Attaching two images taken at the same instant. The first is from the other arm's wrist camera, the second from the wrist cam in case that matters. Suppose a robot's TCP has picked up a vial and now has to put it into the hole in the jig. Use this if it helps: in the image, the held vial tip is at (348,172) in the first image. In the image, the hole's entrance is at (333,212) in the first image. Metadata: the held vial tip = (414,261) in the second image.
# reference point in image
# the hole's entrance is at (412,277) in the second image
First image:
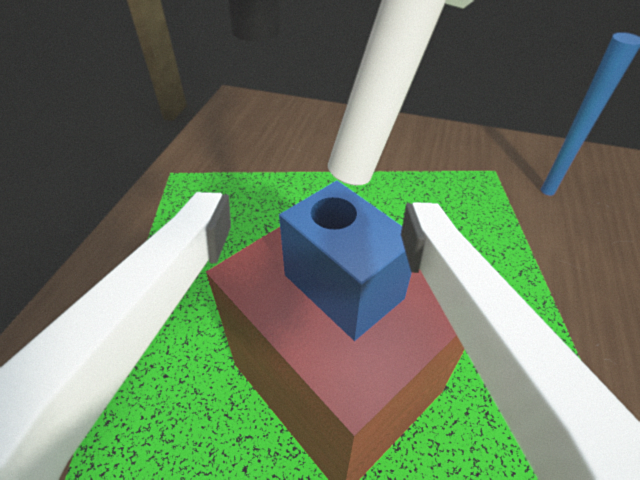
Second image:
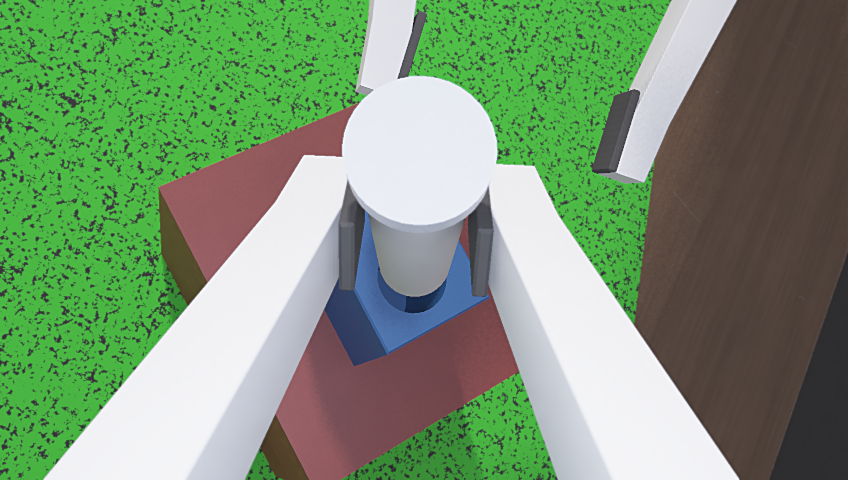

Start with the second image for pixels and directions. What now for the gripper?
Swing the vial's tail end 16° right and 2° up in the image, pivoting on its tip. Move the vial 0.57 cm right. Then slide it straight in.
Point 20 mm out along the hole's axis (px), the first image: (335,177)
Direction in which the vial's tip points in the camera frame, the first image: [-0.26, 0.71, 0.65]
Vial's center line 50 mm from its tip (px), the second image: (416,220)
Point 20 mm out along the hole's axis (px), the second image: (433,264)
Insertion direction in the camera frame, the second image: [-0.29, 0.22, 0.93]
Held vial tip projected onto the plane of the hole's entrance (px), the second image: (393,276)
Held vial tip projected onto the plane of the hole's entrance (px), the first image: (346,211)
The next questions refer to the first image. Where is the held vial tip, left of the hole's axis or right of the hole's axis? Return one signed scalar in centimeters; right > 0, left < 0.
0.54
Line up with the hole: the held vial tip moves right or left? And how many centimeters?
Left, 0.54 cm
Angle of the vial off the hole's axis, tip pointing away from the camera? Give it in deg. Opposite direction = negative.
-7
